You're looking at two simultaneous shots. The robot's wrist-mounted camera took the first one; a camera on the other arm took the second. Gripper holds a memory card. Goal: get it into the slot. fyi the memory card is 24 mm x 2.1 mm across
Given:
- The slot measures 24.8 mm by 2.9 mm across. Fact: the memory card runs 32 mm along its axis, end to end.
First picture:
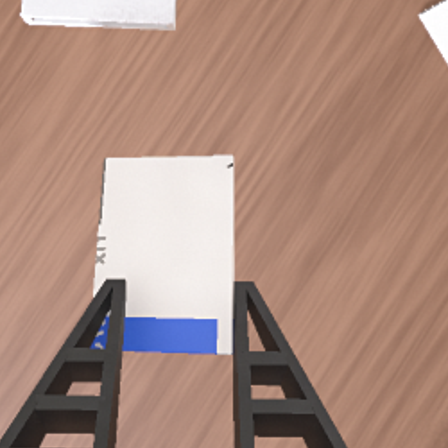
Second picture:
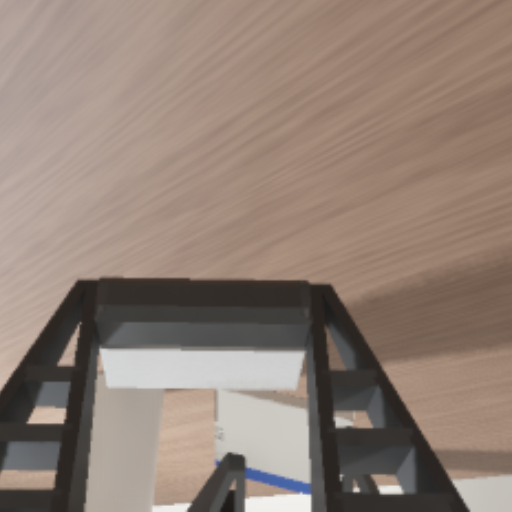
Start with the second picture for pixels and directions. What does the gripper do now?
Tilt the memory card's back end 8 deg to the far side, pivoting on its leading end. Roll it 14 deg clockwise, as seen from its back end. Move the memory card 13 mm left and 6 mm to the near side. Then guide it straight in.
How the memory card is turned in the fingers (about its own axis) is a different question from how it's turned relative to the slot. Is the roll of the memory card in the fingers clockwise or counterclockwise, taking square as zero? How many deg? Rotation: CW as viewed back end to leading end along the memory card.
counterclockwise, 14 deg
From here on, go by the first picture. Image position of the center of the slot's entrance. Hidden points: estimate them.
(99, 23)
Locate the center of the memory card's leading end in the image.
(168, 157)
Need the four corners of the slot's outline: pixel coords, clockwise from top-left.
(30, 17), (166, 24), (167, 28), (33, 21)
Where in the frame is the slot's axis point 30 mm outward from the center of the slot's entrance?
(85, 190)
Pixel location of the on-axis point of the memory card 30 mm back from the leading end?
(161, 338)
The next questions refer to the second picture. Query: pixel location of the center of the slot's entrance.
(203, 368)
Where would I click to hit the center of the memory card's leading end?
(284, 398)
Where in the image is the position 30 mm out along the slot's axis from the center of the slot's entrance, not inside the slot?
(202, 435)
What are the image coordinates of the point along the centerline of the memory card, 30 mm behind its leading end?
(276, 476)
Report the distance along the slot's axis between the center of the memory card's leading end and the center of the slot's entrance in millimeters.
24 mm
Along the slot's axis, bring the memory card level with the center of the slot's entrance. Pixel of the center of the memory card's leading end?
(295, 342)
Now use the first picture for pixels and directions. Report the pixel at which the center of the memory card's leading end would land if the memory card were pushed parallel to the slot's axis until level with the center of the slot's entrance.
(175, 32)
